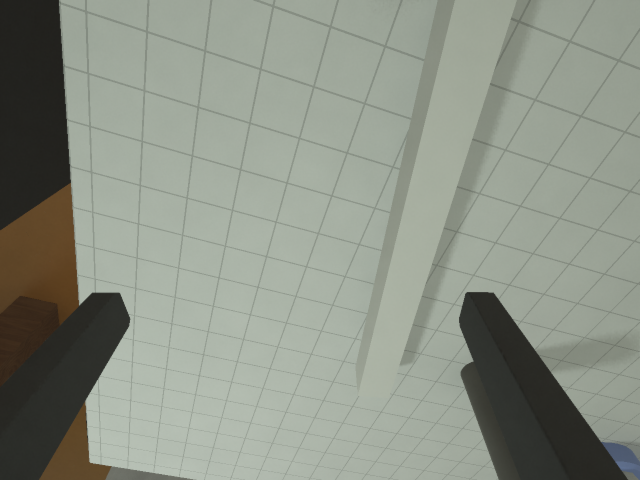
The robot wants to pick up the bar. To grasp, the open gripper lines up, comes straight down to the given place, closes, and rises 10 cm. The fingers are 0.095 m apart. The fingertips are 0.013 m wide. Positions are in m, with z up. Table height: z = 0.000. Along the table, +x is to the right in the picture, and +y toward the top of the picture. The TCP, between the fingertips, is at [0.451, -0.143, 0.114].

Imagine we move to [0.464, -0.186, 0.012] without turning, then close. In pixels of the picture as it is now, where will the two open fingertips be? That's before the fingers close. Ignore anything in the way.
[248, 242] and [412, 241]

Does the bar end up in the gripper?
No.
